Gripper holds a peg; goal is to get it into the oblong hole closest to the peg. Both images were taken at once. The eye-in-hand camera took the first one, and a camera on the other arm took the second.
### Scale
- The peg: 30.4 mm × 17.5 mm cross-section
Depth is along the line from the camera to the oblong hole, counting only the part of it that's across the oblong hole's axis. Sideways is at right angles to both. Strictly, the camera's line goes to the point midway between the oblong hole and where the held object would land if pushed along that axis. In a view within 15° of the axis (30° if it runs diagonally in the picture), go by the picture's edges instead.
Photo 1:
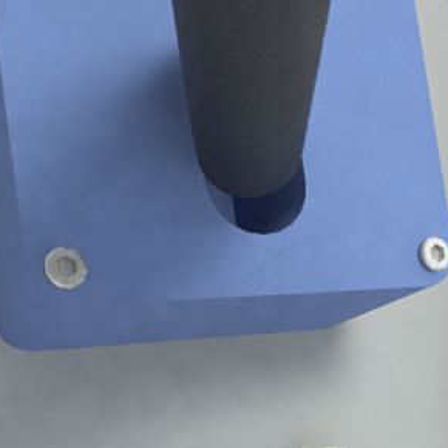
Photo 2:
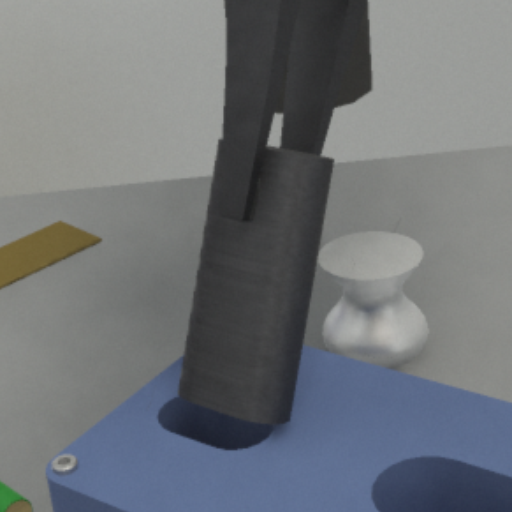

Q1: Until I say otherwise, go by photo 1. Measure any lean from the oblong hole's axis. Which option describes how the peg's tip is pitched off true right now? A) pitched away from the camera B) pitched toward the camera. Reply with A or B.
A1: A
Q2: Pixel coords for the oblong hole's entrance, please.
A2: [250, 142]
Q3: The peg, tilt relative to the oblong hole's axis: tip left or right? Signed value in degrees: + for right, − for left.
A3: 16
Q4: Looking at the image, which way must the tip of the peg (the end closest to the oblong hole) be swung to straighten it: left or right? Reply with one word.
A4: left
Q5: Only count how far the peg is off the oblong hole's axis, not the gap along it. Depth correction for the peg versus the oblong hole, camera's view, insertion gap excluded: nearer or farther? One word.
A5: nearer
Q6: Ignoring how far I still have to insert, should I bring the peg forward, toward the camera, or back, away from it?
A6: I should bring it forward.
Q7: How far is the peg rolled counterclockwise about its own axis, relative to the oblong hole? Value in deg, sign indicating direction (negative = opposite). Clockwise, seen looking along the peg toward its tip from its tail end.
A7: 1
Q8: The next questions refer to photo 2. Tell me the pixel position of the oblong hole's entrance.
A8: [215, 419]
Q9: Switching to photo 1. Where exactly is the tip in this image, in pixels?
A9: [242, 107]
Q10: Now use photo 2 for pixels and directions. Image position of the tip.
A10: [233, 405]
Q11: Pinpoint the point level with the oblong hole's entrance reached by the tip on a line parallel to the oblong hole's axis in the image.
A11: [234, 419]
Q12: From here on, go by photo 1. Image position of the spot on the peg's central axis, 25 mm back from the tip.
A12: [242, 23]
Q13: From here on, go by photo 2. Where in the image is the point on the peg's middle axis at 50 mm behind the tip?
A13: [266, 206]
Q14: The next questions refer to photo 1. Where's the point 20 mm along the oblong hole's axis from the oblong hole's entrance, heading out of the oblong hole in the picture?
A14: [308, 85]
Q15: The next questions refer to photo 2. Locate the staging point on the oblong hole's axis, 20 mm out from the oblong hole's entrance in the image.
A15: [206, 350]
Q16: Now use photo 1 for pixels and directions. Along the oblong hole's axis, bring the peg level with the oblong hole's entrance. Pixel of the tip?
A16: [232, 117]
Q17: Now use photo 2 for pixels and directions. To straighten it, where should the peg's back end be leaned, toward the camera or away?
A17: It should be leaned toward the camera.
